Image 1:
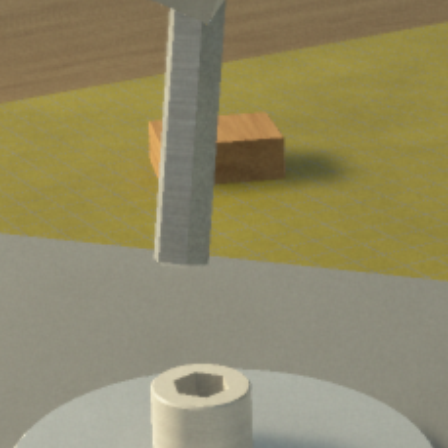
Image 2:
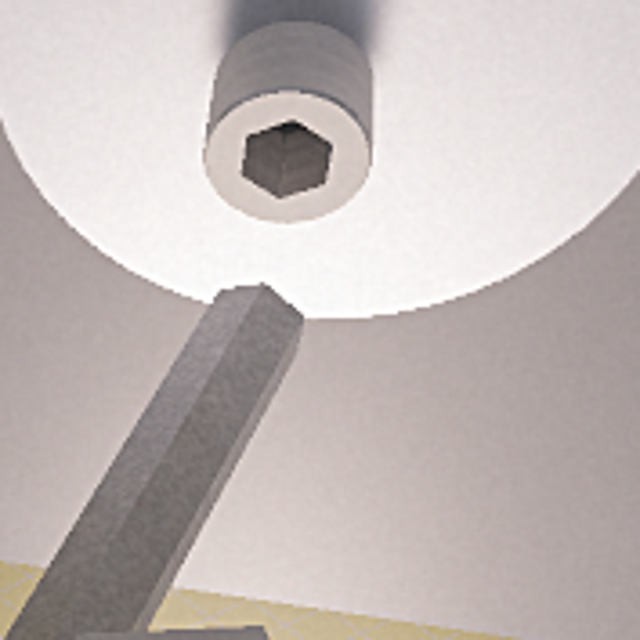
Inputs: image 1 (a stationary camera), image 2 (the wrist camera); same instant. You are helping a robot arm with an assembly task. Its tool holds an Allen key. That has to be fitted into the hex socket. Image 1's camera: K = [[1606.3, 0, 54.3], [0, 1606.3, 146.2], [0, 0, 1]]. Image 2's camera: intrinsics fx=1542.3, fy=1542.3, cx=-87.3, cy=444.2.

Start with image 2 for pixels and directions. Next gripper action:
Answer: Swing the Allen key's tail end 16° right, pivoting on its tip. Shift the Allen key 1.1 mm right and 3.1 mm to the near side. Then push it straight in.
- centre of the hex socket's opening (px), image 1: [200, 384]
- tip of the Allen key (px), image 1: [180, 265]
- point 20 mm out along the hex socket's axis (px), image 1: [196, 274]
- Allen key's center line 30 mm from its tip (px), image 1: [192, 84]
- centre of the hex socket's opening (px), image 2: [286, 160]
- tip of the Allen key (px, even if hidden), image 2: [260, 317]
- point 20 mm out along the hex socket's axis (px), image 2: [275, 286]
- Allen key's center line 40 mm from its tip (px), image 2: [86, 618]
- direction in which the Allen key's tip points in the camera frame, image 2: [0.48, -0.65, 0.59]
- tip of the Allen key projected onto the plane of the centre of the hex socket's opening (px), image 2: [273, 184]
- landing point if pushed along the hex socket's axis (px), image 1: [185, 379]
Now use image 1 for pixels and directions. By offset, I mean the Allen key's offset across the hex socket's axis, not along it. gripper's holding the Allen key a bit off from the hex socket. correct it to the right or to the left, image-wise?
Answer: to the right
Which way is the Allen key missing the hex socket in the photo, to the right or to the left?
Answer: It's missing it to the left.
